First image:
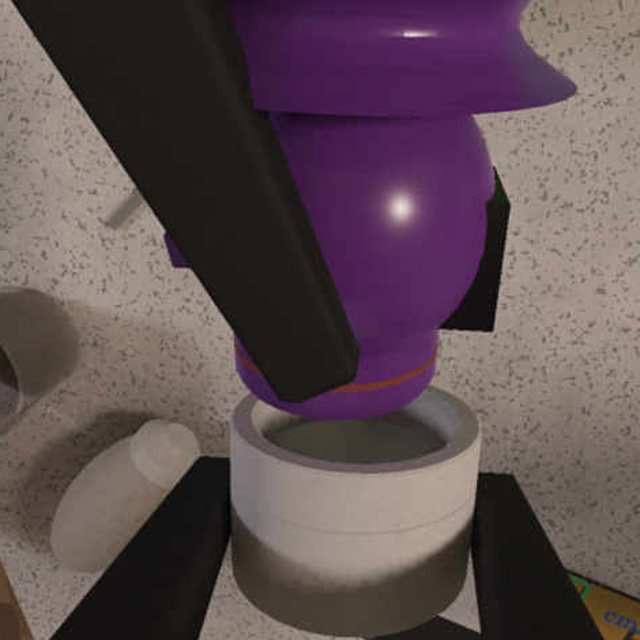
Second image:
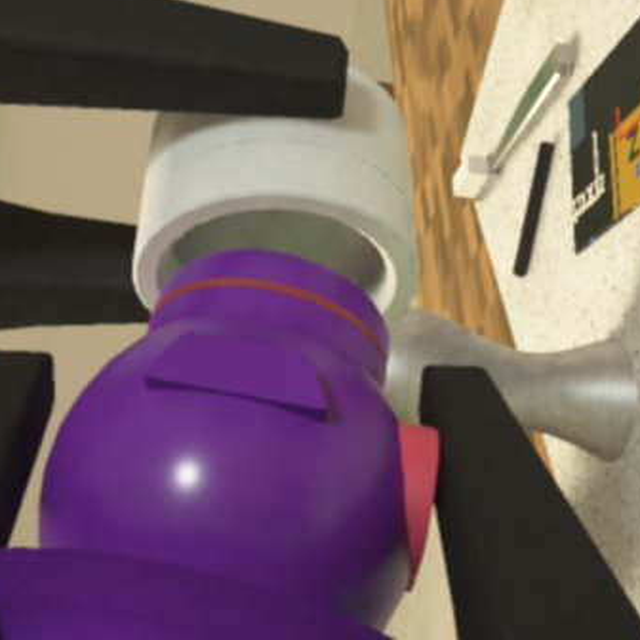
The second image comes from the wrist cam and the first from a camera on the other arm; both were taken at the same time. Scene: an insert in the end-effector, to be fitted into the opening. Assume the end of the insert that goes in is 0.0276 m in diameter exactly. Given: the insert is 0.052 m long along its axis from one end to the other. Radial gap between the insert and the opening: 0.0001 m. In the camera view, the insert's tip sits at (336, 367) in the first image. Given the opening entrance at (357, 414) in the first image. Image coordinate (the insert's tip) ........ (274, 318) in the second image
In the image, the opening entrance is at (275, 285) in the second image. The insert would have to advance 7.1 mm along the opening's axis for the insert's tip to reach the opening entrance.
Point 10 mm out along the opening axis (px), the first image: (360, 348)
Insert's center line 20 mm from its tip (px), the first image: (339, 230)
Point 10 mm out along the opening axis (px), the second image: (273, 354)
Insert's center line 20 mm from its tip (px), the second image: (237, 476)
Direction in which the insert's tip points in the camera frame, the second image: [0.19, -0.72, 0.66]
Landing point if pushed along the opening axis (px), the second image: (276, 269)
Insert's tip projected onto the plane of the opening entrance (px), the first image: (334, 413)
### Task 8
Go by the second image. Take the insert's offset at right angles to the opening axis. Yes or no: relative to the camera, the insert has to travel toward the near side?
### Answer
No
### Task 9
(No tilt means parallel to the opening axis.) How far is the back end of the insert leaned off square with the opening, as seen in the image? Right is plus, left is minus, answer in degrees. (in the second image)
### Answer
-10°
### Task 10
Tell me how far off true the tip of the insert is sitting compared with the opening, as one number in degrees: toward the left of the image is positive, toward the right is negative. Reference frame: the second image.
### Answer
-10°
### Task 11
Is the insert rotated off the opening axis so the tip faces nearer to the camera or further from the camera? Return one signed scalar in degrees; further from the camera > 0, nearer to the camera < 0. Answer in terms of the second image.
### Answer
0
